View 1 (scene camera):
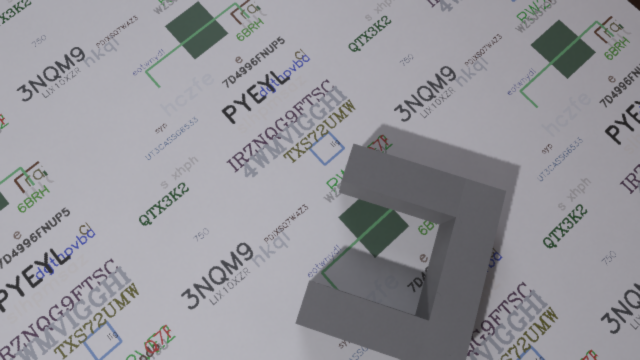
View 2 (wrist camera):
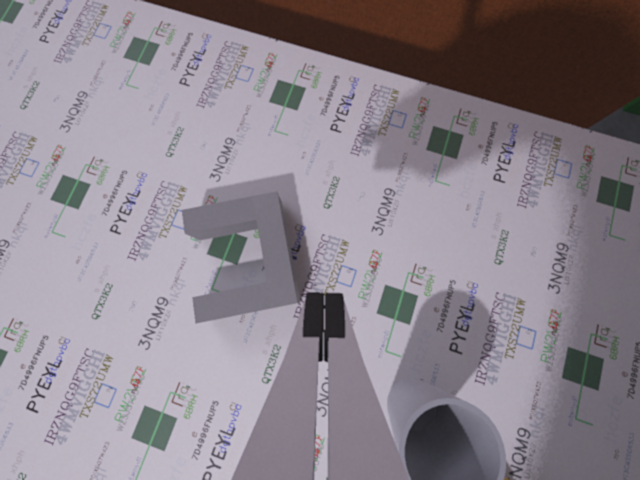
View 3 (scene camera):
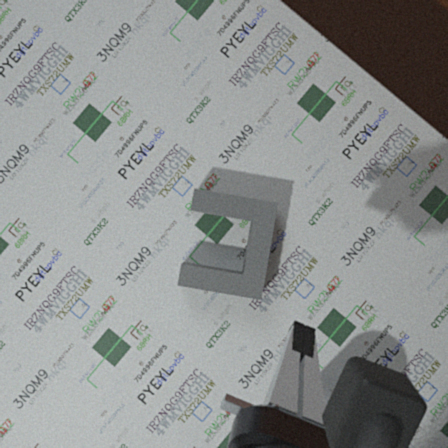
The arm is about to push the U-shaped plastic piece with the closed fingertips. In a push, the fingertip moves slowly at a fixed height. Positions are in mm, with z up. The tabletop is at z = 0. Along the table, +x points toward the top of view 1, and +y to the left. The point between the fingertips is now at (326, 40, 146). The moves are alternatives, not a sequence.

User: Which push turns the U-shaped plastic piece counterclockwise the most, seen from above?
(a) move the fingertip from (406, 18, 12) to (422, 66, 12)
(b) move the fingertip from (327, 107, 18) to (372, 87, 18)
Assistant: (a)

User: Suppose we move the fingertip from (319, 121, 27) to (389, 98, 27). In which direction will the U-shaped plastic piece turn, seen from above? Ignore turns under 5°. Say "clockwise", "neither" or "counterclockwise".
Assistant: clockwise

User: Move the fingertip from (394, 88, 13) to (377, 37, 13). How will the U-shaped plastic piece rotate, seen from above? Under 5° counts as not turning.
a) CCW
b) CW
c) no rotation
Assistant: c
